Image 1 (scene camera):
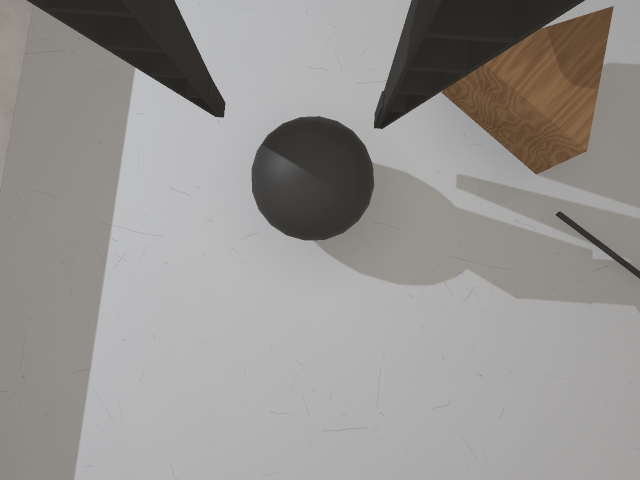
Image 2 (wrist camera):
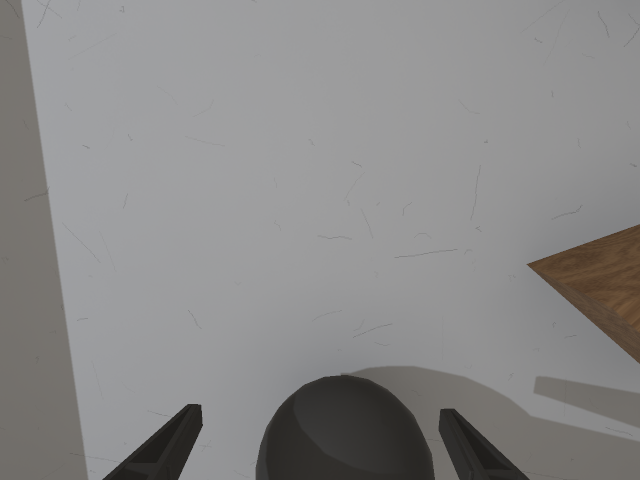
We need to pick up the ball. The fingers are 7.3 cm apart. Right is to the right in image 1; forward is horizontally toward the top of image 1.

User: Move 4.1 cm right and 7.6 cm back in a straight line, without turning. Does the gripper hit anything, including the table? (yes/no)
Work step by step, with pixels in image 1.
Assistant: Path of the gripper's tip: (299, 115) to (385, 271)
Height above the table: 4.0 cm to 4.0 cm
After 3.0 cm, a finger hits the ball at (251, 168).
Answer: yes
